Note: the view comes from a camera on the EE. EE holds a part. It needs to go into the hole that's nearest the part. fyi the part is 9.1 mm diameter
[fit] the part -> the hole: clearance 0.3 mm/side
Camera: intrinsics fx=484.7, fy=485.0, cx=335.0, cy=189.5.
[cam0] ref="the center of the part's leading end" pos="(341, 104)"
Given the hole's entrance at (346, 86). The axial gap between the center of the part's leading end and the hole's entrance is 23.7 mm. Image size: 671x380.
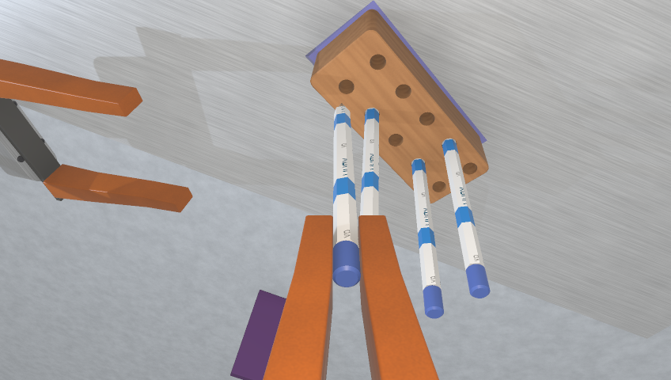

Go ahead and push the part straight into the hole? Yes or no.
No. Tilt the part's tail end 3° to the left and 7° further from the camera, pivoting on its leading end. Move the part 1.5 mm to the right. Then guide it straight in.

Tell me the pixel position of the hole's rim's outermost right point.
(354, 87)

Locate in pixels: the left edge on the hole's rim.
(338, 85)

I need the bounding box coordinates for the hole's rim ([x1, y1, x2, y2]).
[338, 79, 354, 94]

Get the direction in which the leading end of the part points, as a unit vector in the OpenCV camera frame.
[0.00, -0.52, 0.85]

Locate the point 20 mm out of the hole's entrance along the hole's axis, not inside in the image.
(344, 102)

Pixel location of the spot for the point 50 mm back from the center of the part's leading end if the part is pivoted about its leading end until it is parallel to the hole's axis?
(335, 151)
